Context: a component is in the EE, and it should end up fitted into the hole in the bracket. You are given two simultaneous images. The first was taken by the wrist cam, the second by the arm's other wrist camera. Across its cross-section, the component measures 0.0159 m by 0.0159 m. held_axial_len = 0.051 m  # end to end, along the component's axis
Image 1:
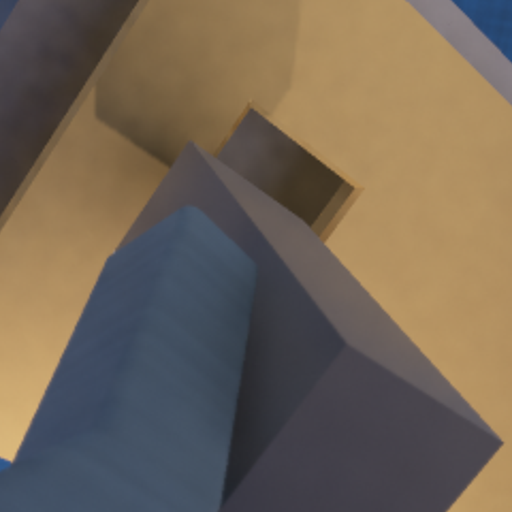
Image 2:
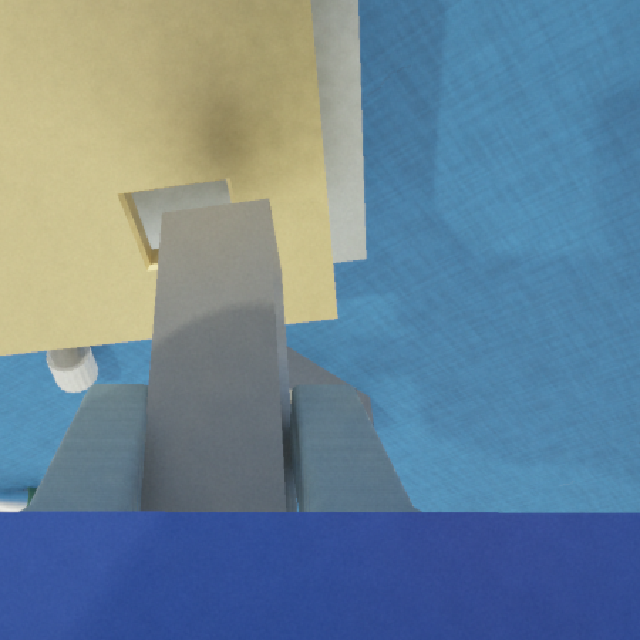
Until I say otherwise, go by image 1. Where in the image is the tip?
(208, 239)
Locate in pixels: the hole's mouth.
(267, 207)
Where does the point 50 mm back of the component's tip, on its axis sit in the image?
(357, 477)
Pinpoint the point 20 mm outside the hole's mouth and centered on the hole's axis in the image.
(314, 264)
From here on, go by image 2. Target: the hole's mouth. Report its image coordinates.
(185, 227)
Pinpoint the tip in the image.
(224, 243)
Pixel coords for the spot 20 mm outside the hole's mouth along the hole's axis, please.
(181, 318)
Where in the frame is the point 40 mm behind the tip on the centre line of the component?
(224, 481)
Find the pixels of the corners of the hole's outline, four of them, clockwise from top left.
(123, 196), (226, 182), (242, 256), (150, 267)
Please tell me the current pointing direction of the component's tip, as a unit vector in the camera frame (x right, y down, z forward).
[0.00, -0.80, 0.60]
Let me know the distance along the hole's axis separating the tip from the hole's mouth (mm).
10.8 mm
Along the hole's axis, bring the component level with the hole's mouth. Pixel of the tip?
(224, 196)
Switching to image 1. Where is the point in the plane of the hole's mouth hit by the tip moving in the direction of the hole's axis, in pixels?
(190, 209)
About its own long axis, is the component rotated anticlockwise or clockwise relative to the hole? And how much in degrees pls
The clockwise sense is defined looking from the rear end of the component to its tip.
0°
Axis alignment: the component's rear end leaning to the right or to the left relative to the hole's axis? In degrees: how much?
0°
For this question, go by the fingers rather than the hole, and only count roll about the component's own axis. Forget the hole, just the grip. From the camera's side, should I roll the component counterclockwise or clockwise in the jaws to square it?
clockwise
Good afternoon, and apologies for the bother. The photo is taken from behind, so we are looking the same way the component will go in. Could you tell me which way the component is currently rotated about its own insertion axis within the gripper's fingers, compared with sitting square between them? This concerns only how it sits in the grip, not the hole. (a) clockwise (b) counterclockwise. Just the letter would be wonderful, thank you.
b
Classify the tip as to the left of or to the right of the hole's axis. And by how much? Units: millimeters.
Left, 9.6 mm
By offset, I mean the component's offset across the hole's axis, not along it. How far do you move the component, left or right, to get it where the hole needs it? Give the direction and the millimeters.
9.6 mm right
